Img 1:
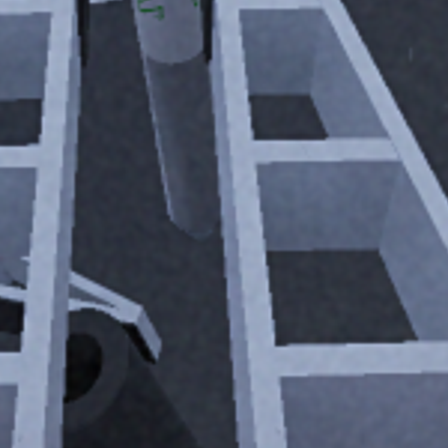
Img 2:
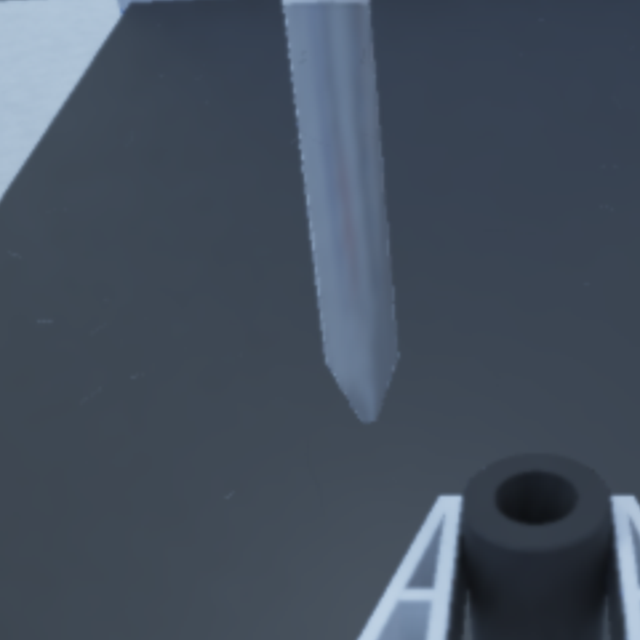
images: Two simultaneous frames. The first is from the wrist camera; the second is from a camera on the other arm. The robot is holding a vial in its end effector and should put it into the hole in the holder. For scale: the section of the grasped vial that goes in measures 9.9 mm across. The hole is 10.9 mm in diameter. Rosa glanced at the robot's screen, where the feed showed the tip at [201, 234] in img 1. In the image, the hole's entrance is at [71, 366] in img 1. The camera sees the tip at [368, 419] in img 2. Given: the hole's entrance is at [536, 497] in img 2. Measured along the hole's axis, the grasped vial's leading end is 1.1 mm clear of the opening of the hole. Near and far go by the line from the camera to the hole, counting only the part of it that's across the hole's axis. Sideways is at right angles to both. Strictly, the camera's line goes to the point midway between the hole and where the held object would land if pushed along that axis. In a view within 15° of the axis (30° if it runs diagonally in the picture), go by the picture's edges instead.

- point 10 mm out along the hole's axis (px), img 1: [47, 332]
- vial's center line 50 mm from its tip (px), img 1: [174, 42]
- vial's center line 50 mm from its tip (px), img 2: [328, 21]
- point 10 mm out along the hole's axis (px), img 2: [535, 434]
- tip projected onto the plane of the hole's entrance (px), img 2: [369, 425]
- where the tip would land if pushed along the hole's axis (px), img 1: [203, 237]
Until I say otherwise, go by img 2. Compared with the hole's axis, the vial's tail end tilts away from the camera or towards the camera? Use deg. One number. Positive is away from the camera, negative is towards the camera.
15
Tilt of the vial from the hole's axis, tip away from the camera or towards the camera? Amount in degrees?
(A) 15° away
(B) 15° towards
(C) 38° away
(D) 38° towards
B
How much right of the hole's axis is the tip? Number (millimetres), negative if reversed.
-21.6
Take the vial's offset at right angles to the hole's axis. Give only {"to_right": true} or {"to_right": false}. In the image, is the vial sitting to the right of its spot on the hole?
{"to_right": false}
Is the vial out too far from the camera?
Yes
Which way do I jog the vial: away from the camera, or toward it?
toward
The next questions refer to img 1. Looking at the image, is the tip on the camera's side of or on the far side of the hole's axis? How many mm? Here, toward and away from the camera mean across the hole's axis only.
far side, 2.9 mm
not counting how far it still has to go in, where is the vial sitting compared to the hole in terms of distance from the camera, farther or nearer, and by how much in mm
farther, 2.9 mm
